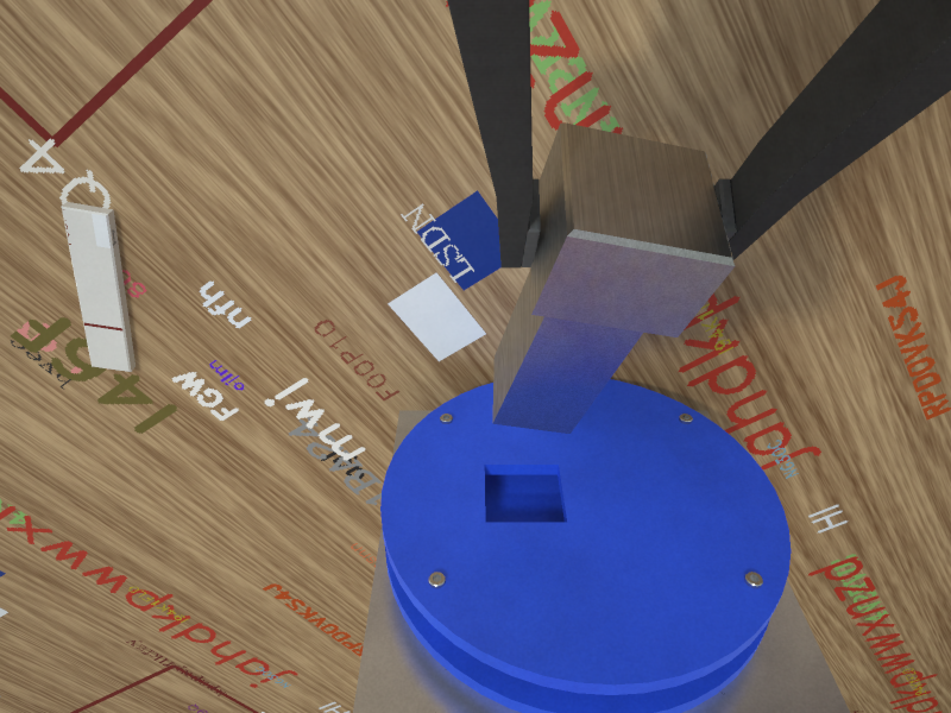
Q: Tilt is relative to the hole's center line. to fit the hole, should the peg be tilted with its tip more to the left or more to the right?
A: right
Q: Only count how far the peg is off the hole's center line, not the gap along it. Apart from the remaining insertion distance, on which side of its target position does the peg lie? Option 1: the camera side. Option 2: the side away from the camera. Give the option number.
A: 1
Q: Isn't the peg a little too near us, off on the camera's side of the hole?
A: Yes
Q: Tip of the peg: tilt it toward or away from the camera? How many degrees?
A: Toward, 20°
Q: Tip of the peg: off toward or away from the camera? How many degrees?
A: Away, 20°
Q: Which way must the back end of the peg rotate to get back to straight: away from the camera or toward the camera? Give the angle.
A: Away from the camera, 20°
